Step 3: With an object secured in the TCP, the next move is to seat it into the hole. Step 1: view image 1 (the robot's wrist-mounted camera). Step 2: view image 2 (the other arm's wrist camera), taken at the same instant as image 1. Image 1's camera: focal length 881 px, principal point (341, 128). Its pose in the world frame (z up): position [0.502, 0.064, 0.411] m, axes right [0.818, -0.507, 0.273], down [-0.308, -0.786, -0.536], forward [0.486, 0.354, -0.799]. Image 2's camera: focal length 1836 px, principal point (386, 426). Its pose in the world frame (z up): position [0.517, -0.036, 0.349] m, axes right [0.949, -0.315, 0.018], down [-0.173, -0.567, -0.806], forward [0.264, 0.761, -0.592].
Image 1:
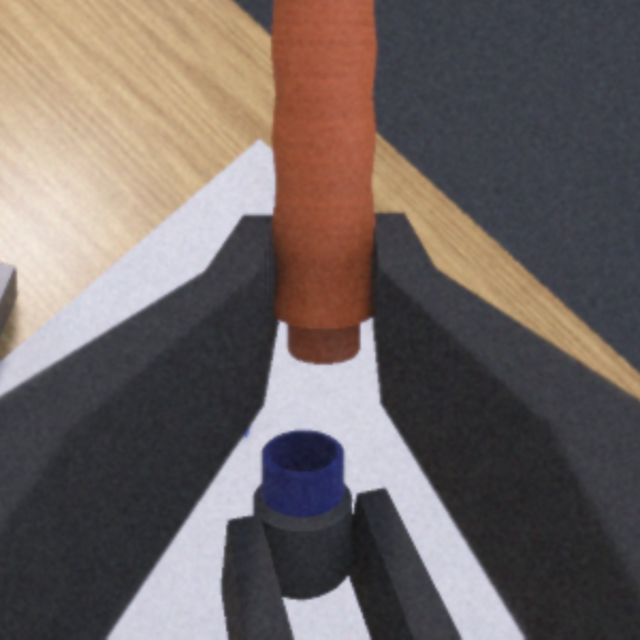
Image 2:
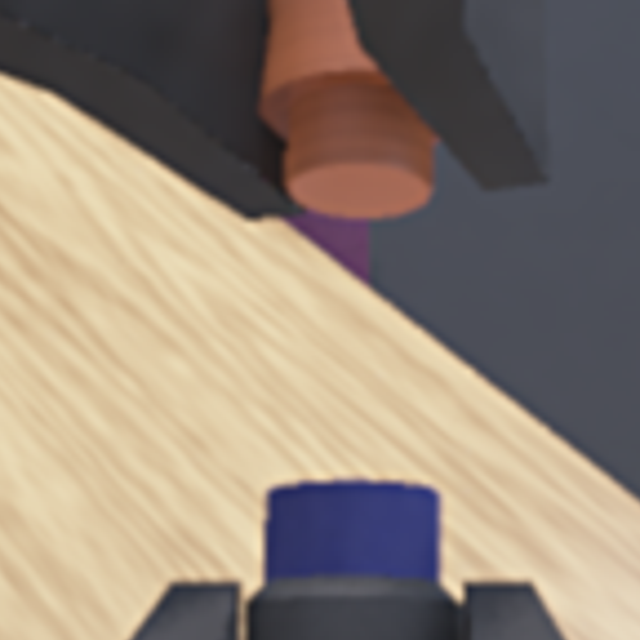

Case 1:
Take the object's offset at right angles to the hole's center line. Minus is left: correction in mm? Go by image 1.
-3.3 mm
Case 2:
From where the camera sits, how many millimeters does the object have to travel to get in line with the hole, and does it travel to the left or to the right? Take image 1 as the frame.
3.3 mm, to the left
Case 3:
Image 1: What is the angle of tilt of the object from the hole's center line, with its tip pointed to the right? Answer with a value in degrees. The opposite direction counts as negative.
+1
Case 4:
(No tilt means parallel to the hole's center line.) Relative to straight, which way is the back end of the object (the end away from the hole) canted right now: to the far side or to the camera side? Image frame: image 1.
Far side
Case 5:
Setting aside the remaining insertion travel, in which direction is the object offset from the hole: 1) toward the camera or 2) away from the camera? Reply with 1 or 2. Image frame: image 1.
1
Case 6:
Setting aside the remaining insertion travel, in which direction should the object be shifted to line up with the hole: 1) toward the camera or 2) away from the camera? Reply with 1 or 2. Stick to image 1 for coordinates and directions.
2
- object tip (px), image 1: (323, 351)
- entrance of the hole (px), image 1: (303, 451)
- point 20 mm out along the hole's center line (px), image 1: (304, 345)
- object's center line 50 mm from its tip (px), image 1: (323, 39)
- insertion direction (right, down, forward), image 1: [-0.02, 0.98, 0.21]
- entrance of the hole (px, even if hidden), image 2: (353, 490)
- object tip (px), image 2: (359, 192)
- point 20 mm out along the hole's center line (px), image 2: (353, 254)
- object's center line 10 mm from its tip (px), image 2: (362, 77)
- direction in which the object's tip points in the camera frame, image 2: [-0.02, 0.97, -0.26]
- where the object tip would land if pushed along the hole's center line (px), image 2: (359, 475)
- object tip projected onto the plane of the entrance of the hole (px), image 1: (322, 478)
